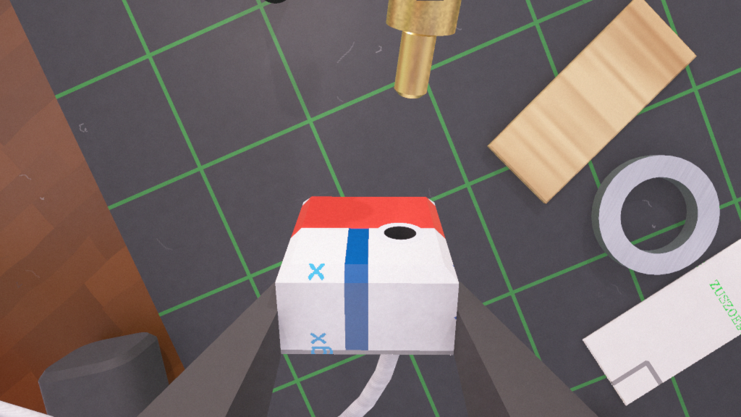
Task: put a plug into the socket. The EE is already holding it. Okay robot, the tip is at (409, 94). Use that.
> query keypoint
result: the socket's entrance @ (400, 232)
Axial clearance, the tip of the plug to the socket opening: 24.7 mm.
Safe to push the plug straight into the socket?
No. Swing the plug's rear end 7.2° to the left and 8.5° away from the viewer, pivoting on its tip. Shift the plug 1.0 mm to the left and 2.1 mm toward the viewer. Then slide it straight in.
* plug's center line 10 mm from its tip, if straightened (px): (411, 31)
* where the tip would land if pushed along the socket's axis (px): (405, 228)
